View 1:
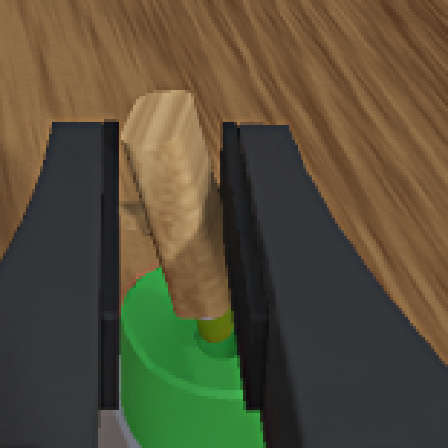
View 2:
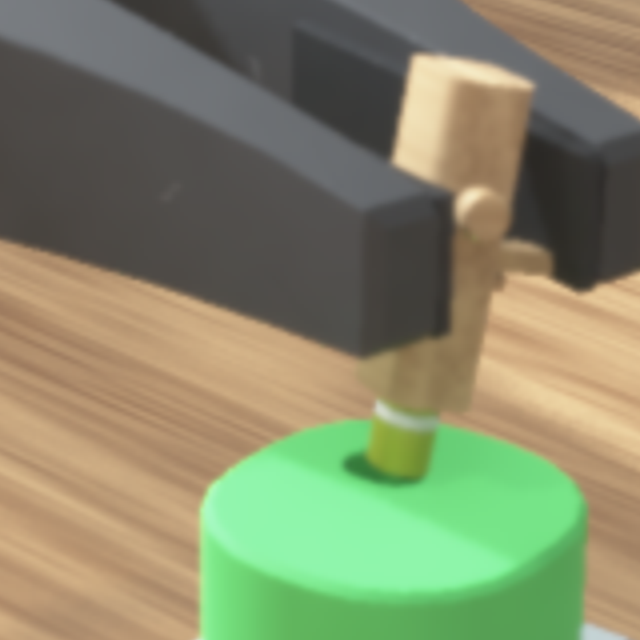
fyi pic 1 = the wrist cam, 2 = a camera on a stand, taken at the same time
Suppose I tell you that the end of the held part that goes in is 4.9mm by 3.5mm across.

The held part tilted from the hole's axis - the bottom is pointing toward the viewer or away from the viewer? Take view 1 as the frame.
Away

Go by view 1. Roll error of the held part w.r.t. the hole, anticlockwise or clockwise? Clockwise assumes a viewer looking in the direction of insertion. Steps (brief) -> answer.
Across its bottom, its midline runs from x=201, y=326 to x=234, y=326
Matched to the hole, that would run from x=202, y=332 to x=233, y=319
So it's rolled about 33° clockwise
Answer: Clockwise

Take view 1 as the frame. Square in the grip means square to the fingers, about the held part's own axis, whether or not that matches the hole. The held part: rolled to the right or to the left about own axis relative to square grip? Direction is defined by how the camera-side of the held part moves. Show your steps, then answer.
Across its bottom, its midline runs from x=201, y=326 to x=234, y=326
Square in the fingers, that would run from x=201, y=329 to x=234, y=322
So it's rolled about 16° to the left
Answer: Left

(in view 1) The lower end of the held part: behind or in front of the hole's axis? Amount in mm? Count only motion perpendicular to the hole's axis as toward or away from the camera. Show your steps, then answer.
View 1: bottom at x=218, y=326, hole at x=218, y=340
View 2: bottom at x=397, y=465, hole at x=385, y=468
Let g be the gap along the axis, d the offset away from view 1's camera, and s the offset to the right in view 1
s ≈ -0.1 mm
In view 1 it looks 1.3 mm out along the axis: 0.79 g + 0.61 d = 1.3
In view 2 it looks 0.2 mm out along the axis: 0.89 g - 0.38 d - 0.25 s = 0.2
Solving: g = 0.7 mm, d = 1.2 mm
Answer: Behind, 1.2 mm

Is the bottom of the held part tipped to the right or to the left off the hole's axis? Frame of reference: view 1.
Right

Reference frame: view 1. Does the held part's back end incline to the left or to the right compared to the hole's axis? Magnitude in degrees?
Left, 15°
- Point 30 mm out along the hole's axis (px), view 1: x=230, y=71
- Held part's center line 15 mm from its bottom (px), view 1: x=183, y=208
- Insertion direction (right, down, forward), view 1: [-0.01, 0.94, 0.34]
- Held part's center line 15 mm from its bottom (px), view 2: x=441, y=238
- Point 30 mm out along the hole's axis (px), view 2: x=395, y=26
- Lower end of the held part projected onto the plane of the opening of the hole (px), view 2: x=396, y=475
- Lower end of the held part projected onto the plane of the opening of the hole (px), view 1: x=217, y=331

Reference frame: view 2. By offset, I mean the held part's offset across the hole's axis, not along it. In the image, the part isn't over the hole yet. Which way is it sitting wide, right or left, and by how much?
Right, 0.8 mm
